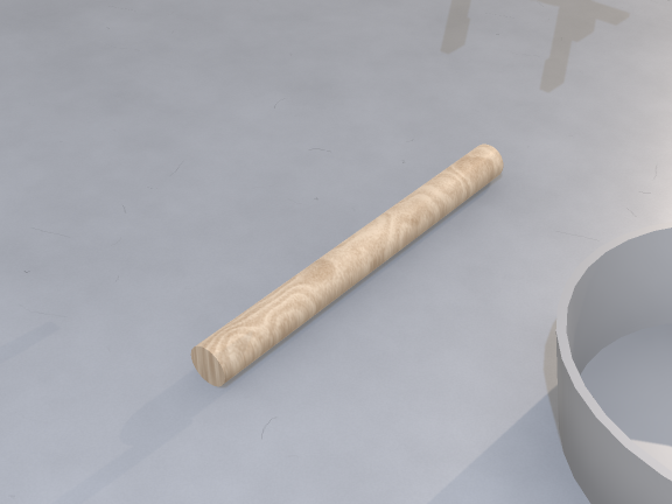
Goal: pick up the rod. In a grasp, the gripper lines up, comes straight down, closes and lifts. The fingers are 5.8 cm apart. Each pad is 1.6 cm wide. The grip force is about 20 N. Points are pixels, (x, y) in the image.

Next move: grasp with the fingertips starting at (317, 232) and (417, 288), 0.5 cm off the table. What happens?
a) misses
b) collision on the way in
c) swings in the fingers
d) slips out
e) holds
e
